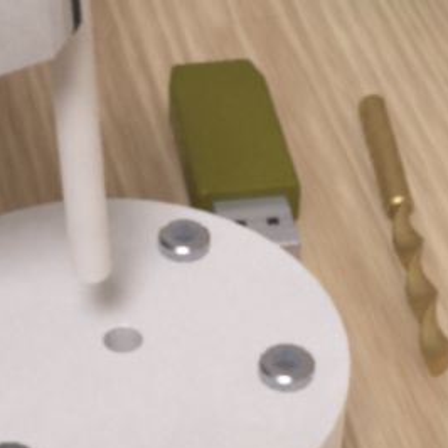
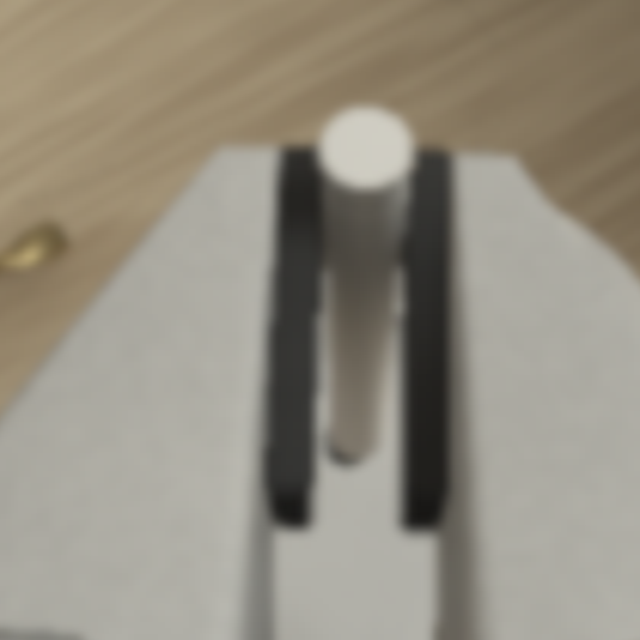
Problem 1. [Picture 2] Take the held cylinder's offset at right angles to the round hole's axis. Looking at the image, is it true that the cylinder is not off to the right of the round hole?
No
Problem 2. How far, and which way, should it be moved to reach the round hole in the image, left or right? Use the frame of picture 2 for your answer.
1.2 mm left
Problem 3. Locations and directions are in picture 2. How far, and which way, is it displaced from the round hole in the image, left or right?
1.2 mm right
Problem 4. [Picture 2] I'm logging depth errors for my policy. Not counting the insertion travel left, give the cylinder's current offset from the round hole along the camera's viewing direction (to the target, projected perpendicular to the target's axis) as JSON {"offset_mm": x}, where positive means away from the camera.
{"offset_mm": -3.4}
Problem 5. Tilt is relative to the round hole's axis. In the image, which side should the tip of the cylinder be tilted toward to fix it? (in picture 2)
Right
